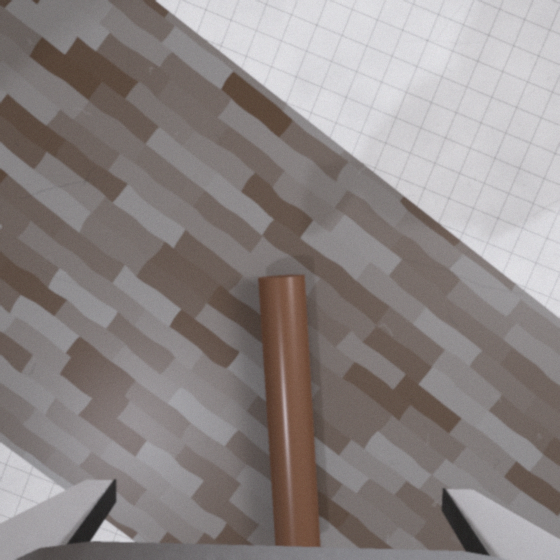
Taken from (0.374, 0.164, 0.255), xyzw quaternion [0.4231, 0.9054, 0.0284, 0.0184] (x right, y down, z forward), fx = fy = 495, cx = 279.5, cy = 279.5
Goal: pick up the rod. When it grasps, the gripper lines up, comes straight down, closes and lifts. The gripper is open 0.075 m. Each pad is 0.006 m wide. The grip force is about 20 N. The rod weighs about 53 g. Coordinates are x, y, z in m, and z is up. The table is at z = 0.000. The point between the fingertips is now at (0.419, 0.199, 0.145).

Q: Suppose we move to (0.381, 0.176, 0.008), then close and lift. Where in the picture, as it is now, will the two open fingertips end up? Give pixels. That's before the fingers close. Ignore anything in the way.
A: (220, 271) and (370, 275)

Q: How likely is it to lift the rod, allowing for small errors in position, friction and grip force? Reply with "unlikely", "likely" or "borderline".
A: borderline

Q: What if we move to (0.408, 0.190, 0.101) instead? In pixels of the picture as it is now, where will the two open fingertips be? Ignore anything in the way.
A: (163, 379) and (401, 385)

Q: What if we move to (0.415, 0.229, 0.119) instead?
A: (240, 500) and (503, 507)
